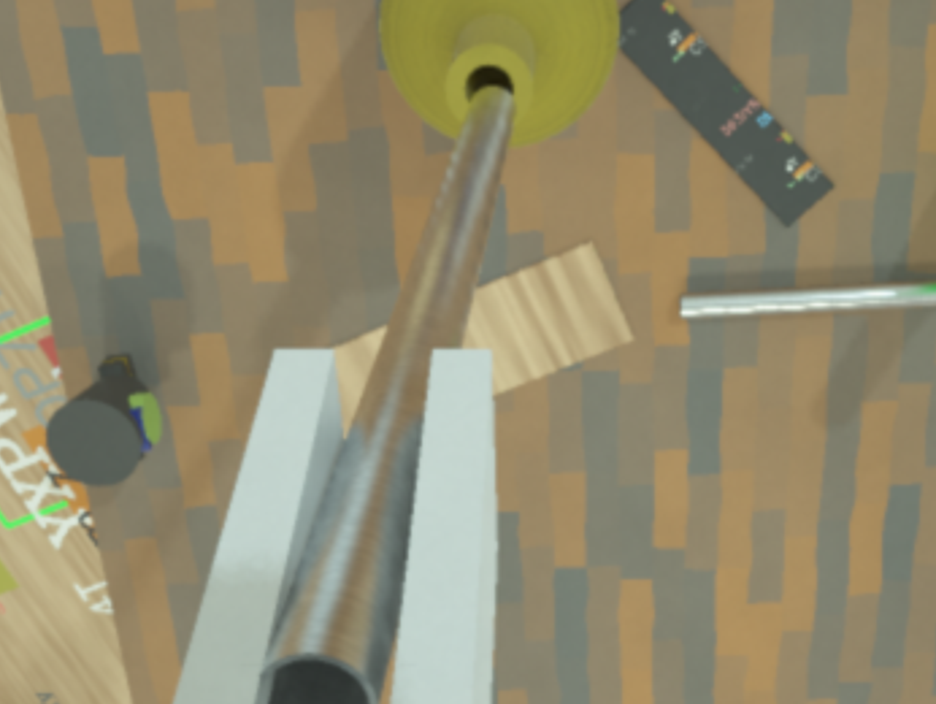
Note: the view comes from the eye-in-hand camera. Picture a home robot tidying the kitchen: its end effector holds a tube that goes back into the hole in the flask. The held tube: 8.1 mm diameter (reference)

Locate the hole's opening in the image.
[489, 89]
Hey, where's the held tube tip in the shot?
[492, 110]
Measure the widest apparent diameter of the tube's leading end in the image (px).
48
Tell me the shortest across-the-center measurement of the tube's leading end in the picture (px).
46
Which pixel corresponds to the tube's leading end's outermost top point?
[492, 86]
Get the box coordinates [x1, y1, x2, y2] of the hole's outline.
[464, 64, 513, 114]
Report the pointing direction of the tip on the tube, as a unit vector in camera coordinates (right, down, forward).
[0.04, -0.45, 0.89]
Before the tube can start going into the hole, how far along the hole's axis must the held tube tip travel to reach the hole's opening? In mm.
Can't tell exactly when looking along the axis: about 0 to 17 mm. A side view would help.
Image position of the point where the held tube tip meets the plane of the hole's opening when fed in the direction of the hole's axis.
[495, 94]
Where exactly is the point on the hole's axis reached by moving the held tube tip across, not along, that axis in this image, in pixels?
[486, 104]
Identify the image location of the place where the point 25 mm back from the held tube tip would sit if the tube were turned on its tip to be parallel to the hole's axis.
[487, 148]
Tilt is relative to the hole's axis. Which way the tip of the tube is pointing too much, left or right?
It points too much to the right.
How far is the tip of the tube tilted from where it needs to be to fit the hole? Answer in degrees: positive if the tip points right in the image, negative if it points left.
+2°
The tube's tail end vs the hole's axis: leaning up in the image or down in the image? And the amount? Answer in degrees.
0°
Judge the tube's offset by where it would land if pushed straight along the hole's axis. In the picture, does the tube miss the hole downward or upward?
It misses downward in the picture.
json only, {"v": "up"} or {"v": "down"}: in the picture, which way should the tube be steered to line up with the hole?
{"v": "up"}
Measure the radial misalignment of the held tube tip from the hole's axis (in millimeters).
1.4
